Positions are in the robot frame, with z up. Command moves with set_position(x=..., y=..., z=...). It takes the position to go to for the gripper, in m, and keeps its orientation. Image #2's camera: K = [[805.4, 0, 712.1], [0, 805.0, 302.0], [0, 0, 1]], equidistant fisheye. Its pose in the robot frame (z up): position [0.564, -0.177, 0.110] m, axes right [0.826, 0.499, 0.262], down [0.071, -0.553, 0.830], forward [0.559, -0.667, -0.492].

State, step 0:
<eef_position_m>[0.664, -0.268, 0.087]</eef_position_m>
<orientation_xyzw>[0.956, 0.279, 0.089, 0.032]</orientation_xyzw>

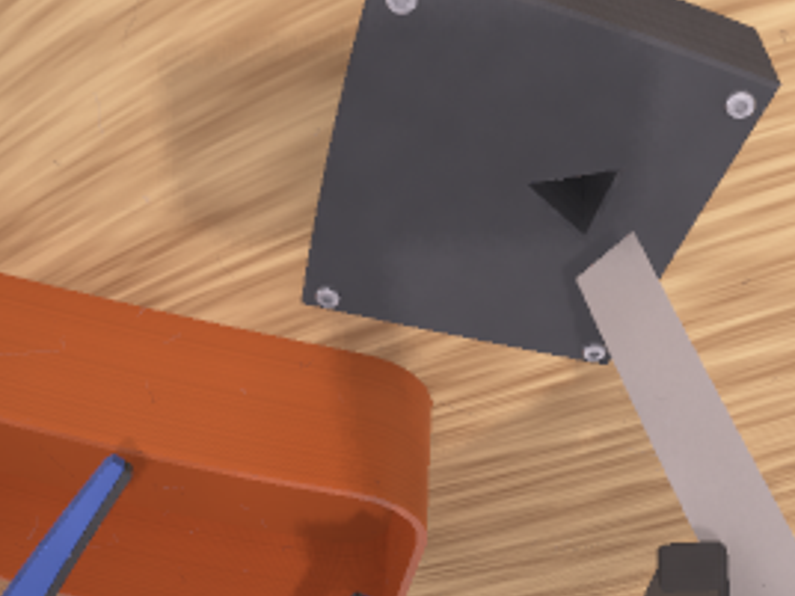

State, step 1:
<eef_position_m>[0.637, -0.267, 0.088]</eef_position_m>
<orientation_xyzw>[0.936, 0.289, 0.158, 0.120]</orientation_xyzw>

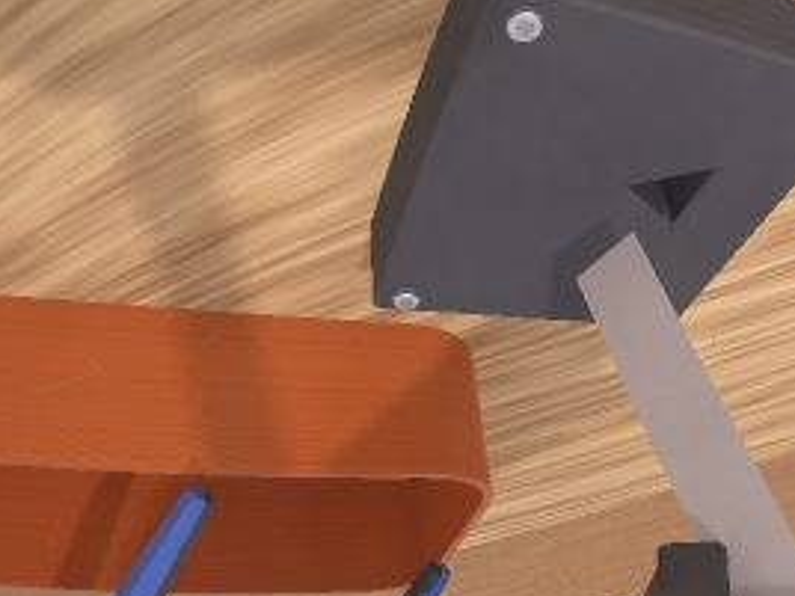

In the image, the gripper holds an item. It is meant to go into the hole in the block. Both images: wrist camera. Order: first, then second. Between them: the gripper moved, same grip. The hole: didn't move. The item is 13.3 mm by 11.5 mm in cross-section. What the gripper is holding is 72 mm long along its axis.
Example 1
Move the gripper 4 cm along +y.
set_position(x=0.637, y=-0.227, z=0.088)
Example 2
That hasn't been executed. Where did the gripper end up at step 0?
[0.664, -0.268, 0.087]
